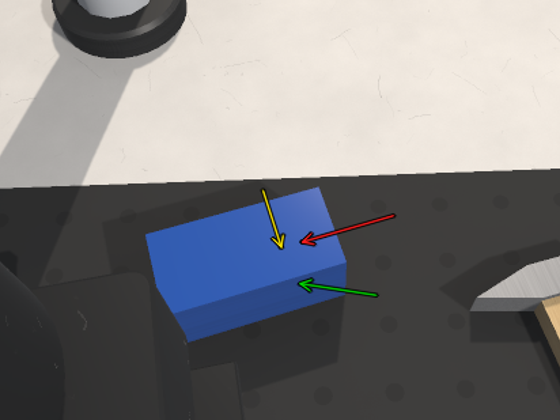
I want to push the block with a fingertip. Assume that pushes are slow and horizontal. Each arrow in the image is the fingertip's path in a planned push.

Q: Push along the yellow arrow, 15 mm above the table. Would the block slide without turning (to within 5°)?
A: No
